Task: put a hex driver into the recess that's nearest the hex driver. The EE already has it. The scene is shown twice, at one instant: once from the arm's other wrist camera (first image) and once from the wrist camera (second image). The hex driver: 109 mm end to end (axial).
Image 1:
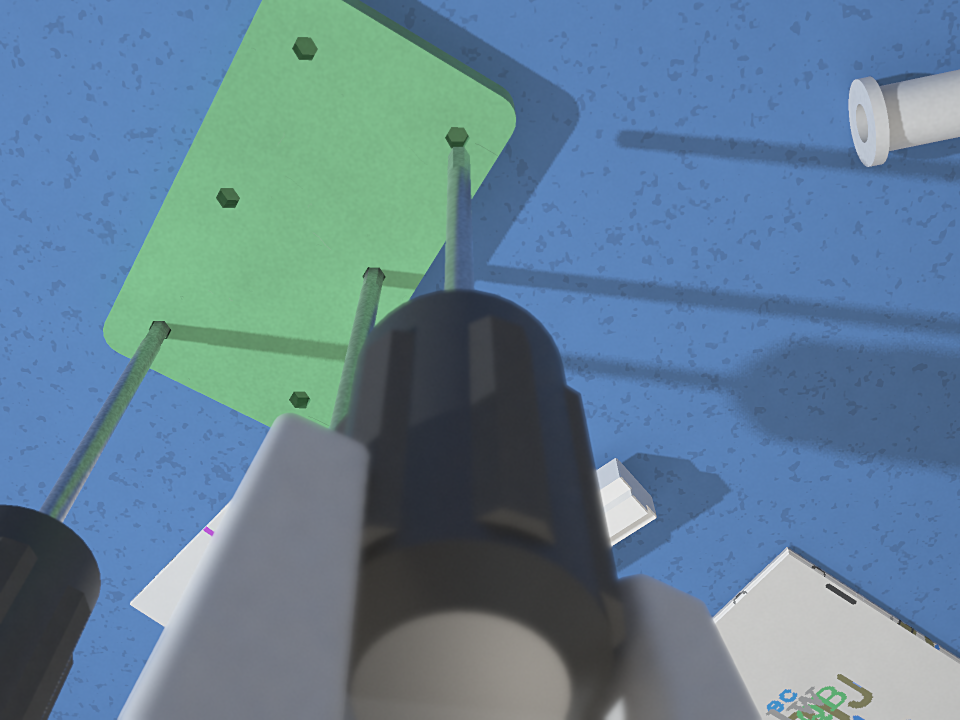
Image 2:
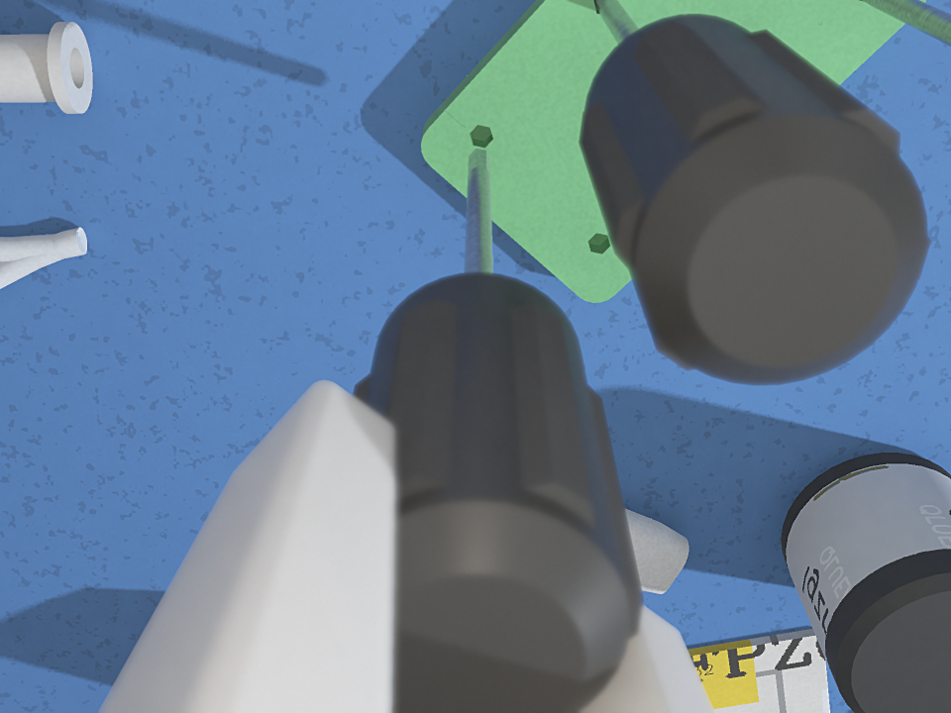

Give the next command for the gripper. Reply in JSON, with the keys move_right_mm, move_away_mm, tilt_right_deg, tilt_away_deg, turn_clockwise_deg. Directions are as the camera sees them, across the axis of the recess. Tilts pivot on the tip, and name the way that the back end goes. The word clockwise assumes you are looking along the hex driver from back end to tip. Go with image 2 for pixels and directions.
{"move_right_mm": 0.5, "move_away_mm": -0.3, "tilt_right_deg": 1, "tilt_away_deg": 1, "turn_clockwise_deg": 2}
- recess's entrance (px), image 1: (457, 137)
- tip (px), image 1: (458, 155)
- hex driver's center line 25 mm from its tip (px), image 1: (459, 214)
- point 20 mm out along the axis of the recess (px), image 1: (455, 177)
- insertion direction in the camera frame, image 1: [0.00, -0.46, 0.89]
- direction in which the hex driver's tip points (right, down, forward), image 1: [-0.01, -0.47, 0.88]
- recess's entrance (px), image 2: (481, 136)
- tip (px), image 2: (479, 158)
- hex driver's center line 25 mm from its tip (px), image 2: (478, 212)
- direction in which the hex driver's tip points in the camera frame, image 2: [0.01, -0.45, 0.89]
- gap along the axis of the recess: 10.8 mm
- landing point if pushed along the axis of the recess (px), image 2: (478, 138)
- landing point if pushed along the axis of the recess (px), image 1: (459, 135)
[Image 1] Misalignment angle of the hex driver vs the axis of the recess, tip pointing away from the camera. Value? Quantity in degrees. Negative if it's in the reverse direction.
-1
